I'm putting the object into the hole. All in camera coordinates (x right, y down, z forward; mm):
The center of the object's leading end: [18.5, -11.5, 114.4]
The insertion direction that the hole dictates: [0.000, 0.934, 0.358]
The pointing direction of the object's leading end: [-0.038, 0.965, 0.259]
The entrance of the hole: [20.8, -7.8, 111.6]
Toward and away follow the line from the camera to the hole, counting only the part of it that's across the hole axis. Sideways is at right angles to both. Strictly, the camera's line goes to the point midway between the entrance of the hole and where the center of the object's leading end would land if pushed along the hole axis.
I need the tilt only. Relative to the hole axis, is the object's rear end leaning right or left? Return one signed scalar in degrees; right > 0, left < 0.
1

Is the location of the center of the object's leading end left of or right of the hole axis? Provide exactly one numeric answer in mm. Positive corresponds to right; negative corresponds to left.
-3.0

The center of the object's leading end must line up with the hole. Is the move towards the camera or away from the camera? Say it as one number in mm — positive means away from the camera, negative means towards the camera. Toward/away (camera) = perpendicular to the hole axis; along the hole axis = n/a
-3.5

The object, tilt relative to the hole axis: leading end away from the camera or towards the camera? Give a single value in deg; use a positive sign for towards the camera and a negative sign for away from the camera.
6
